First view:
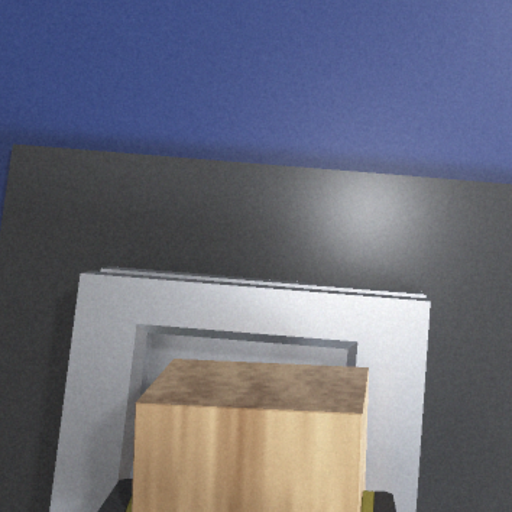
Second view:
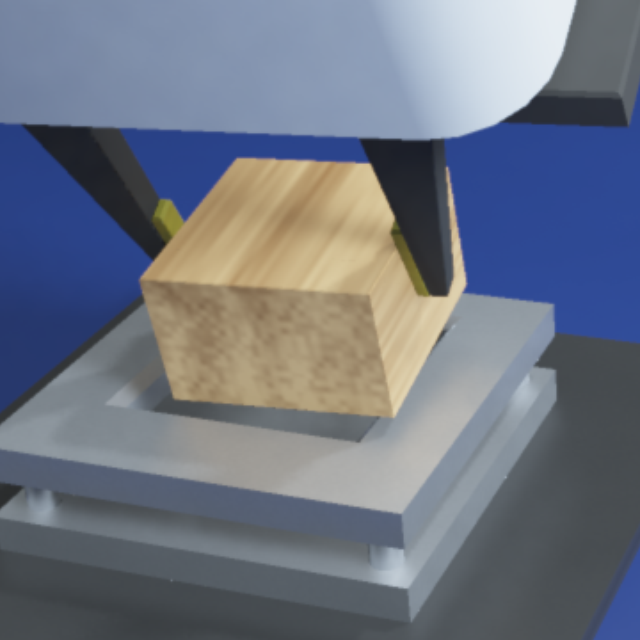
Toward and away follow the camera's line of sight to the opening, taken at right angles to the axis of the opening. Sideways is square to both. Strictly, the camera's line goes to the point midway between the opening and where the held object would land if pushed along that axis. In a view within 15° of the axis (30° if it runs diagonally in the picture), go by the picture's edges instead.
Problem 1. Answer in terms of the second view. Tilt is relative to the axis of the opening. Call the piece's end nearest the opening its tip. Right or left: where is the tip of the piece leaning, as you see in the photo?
right
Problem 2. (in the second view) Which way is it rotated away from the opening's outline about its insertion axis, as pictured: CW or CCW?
CCW
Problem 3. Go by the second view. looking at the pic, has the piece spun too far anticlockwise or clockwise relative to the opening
anticlockwise
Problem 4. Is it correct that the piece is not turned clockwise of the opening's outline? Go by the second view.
Yes
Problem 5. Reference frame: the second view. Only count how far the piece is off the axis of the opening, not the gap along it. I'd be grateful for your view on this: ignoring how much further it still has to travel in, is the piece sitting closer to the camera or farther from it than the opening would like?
closer
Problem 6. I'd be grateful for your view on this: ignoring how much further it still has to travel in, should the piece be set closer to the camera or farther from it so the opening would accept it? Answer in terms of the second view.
farther
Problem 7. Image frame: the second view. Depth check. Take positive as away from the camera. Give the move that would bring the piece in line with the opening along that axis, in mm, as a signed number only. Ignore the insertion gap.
+3.4
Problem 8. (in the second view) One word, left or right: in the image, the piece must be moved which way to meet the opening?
left
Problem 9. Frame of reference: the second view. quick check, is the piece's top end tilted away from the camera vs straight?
no
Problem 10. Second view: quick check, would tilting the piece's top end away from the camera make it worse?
no
